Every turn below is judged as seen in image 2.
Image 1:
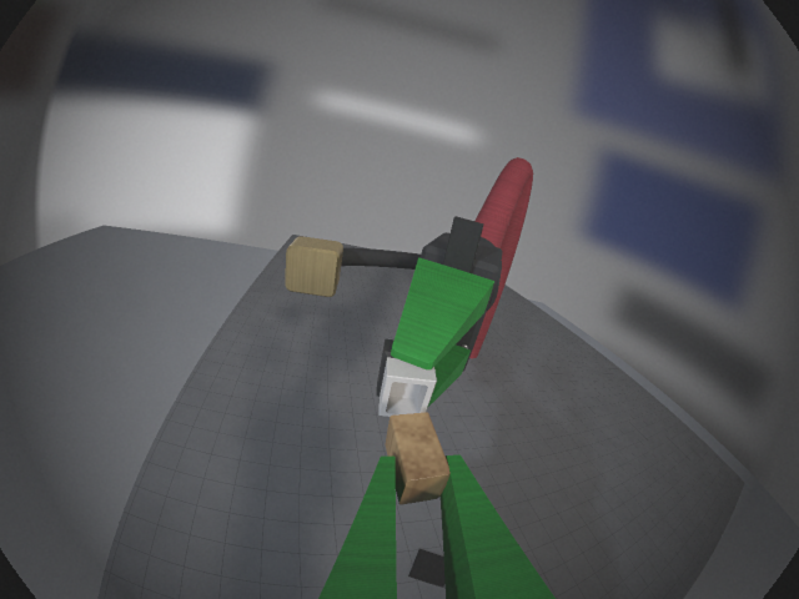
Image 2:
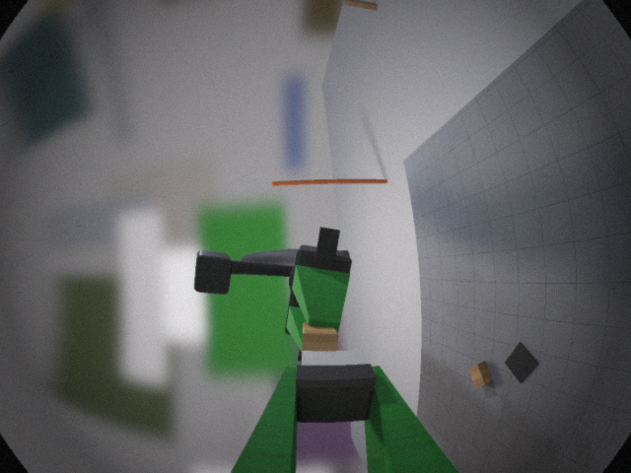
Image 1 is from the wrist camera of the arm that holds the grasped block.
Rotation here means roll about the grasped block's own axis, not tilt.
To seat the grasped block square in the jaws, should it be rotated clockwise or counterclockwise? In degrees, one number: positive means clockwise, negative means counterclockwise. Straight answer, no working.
6
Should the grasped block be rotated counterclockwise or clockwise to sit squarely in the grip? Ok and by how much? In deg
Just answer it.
clockwise, 6°
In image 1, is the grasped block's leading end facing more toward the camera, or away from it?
away
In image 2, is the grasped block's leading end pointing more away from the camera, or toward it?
toward
